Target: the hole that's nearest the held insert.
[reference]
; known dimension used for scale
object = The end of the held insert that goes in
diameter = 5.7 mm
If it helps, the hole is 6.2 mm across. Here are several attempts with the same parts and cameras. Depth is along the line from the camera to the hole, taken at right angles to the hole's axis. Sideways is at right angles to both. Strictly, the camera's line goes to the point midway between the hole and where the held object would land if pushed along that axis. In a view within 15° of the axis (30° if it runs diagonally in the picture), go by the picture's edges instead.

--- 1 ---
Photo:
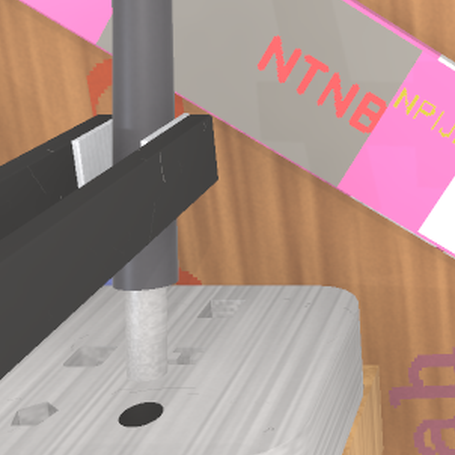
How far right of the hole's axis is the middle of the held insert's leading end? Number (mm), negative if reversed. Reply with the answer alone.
1

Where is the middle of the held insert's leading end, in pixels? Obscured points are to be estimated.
x=147, y=375

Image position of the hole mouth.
x=141, y=414

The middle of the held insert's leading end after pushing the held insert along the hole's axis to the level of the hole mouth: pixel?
x=150, y=400

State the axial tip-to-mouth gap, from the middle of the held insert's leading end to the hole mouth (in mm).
4 mm

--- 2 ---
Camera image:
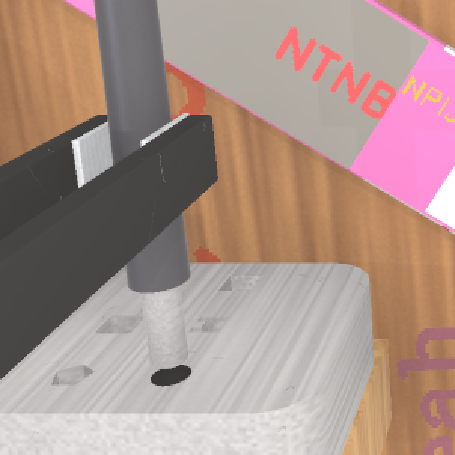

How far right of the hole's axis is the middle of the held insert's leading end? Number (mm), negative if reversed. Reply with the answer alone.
0

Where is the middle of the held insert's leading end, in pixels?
x=169, y=359

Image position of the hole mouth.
x=171, y=375

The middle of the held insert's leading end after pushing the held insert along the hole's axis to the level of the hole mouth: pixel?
x=171, y=375

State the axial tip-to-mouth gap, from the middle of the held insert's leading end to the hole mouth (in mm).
3 mm

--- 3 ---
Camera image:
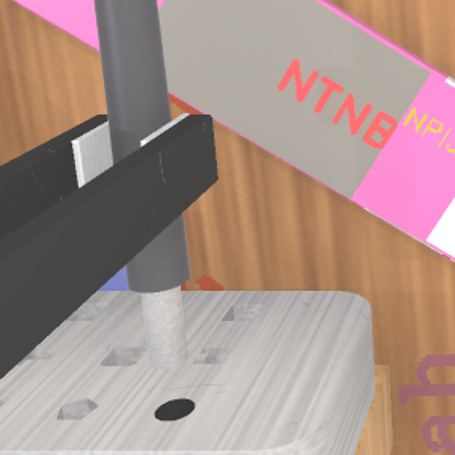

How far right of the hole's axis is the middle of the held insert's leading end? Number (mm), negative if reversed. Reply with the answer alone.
0

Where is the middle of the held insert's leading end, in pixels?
x=169, y=359

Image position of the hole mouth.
x=174, y=409

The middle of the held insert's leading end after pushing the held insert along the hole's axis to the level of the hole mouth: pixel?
x=175, y=409

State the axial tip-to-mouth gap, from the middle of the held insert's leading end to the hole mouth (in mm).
9 mm

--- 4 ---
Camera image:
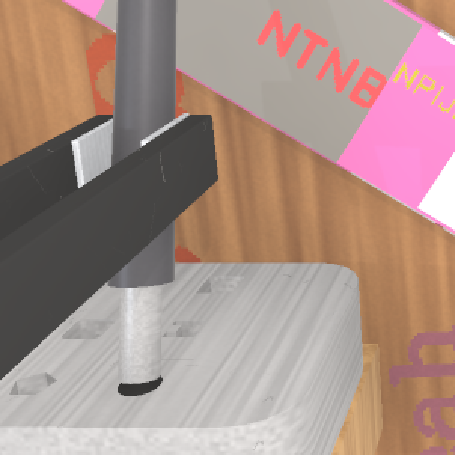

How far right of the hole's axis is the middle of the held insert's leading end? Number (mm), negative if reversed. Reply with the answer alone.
0

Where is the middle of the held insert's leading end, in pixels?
x=139, y=378

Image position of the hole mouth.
x=140, y=384

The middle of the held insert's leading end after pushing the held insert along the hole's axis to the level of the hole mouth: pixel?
x=140, y=384

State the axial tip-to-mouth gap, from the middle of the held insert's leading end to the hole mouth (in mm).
1 mm

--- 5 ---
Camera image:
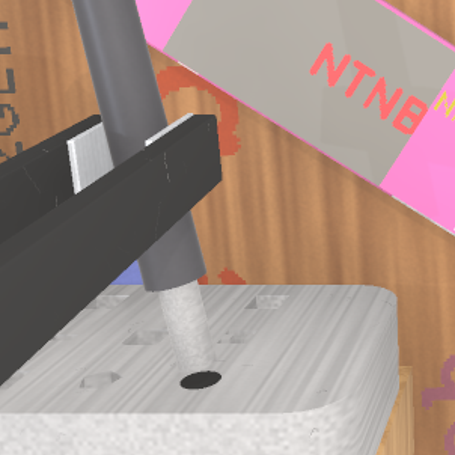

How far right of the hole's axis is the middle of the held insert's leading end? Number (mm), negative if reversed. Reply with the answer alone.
0

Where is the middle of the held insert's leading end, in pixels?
x=198, y=364

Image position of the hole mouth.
x=200, y=380

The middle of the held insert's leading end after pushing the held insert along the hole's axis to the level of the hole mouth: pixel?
x=199, y=383

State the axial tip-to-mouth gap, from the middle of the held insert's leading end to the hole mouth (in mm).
3 mm

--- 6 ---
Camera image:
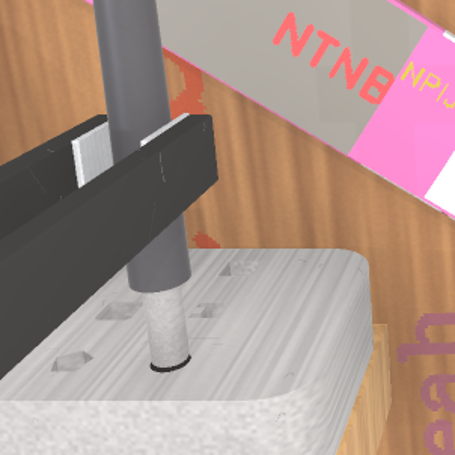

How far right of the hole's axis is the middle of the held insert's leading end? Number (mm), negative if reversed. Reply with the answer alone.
0

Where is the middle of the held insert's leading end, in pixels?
x=170, y=357

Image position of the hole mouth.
x=170, y=361

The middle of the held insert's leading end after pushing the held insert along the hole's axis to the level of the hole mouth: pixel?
x=171, y=360

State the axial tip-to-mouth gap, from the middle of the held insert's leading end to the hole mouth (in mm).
1 mm

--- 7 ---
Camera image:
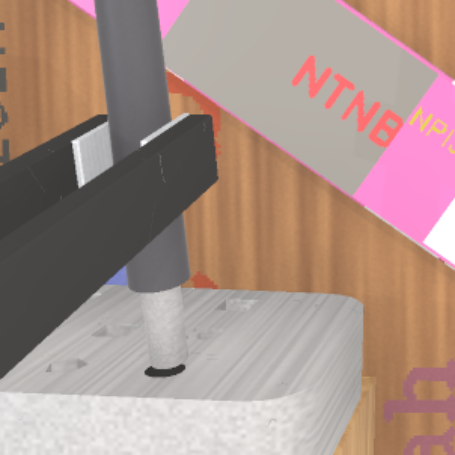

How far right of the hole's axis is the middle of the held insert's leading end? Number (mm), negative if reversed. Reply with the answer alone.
1

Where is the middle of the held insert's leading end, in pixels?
x=169, y=359

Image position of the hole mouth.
x=165, y=369

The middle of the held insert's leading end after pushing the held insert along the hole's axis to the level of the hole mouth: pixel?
x=169, y=374

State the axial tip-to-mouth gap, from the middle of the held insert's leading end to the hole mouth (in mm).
2 mm

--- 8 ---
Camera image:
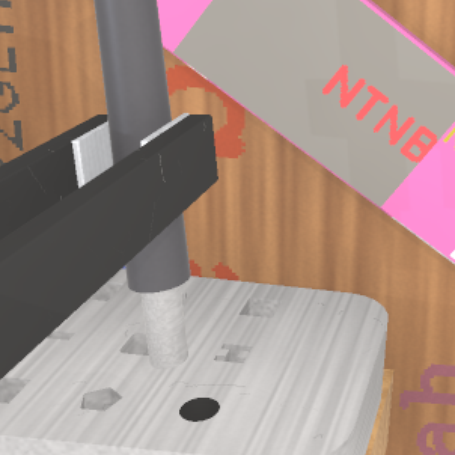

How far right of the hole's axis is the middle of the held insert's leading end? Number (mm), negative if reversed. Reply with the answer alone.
-5

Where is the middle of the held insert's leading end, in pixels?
x=169, y=359

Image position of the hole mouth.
x=199, y=409

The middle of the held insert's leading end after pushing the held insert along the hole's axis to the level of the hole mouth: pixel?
x=169, y=406

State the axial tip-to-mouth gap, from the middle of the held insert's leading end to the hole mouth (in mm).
9 mm
